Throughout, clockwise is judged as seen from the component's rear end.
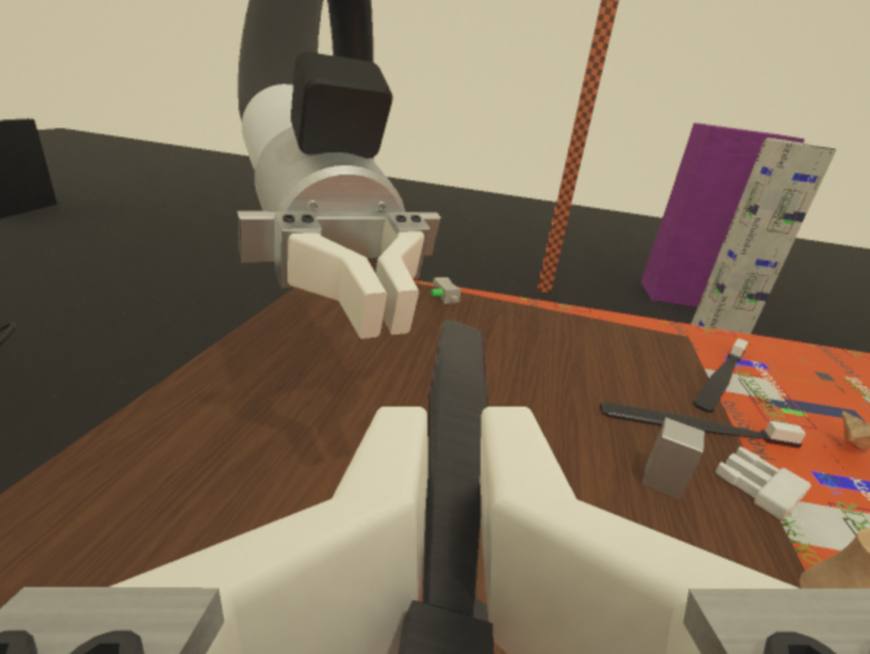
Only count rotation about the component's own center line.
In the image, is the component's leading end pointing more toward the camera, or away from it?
away
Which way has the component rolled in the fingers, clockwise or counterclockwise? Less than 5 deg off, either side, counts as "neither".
clockwise
